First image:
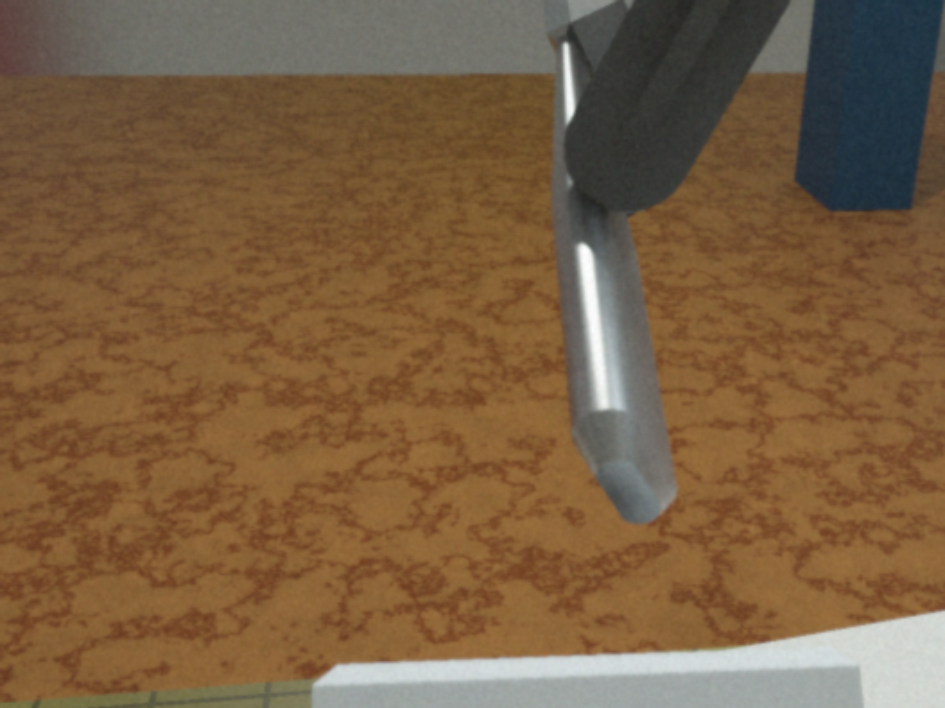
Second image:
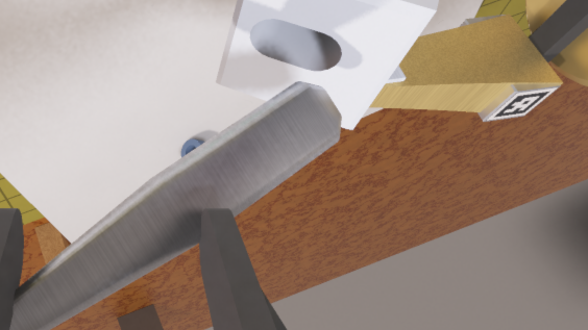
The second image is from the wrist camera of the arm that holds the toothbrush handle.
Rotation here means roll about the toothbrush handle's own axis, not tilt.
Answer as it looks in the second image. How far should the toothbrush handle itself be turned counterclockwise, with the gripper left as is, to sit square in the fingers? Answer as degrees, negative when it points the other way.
24

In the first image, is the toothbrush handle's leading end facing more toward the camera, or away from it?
toward

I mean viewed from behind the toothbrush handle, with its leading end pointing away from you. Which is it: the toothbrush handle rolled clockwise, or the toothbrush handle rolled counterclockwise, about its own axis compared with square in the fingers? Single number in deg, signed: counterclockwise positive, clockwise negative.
-24
